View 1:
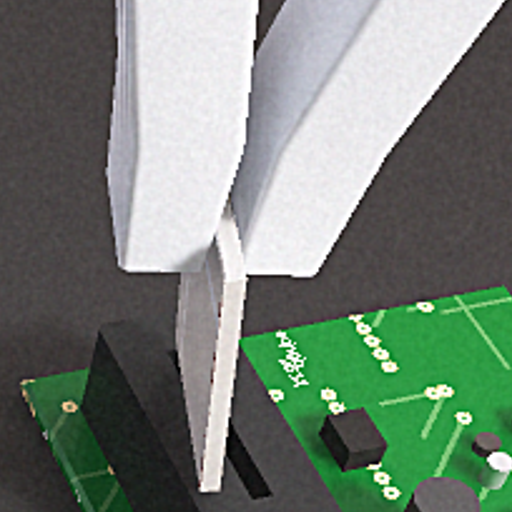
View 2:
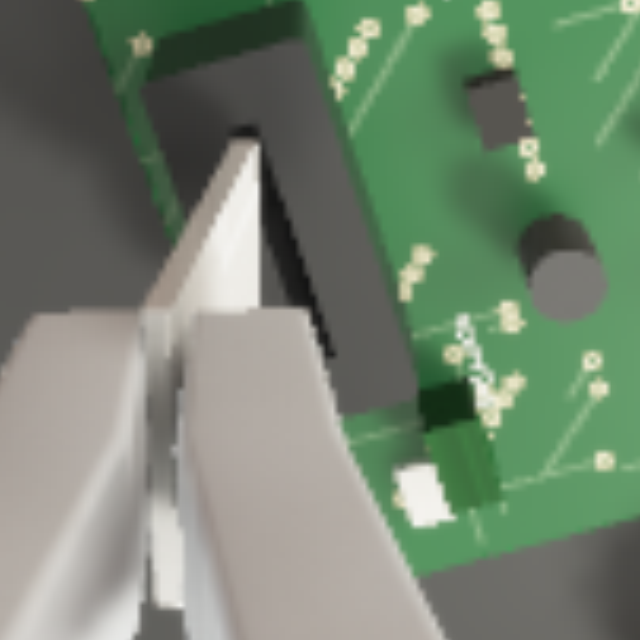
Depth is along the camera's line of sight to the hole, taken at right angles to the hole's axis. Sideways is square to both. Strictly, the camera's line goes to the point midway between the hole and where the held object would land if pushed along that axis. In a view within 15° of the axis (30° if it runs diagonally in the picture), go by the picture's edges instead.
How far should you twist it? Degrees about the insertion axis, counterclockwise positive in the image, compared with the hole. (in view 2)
+17
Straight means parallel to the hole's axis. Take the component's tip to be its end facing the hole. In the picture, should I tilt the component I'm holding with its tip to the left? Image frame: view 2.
Yes
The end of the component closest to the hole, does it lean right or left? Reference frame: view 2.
It leans right.
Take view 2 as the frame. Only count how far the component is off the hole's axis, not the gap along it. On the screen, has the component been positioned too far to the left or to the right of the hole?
It has been positioned too far to the left.
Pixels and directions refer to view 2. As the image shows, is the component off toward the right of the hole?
No
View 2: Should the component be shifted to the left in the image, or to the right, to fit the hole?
It should be shifted to the right.
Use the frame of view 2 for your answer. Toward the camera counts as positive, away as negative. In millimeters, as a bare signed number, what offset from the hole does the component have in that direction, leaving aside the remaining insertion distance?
-1
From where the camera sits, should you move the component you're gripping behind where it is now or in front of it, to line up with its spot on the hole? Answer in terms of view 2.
In front
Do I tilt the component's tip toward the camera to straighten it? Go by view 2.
No.
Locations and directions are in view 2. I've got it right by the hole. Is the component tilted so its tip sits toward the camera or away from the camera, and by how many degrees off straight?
Tip toward the camera, 2°
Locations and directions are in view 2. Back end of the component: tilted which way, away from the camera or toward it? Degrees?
Away from the camera, 2°
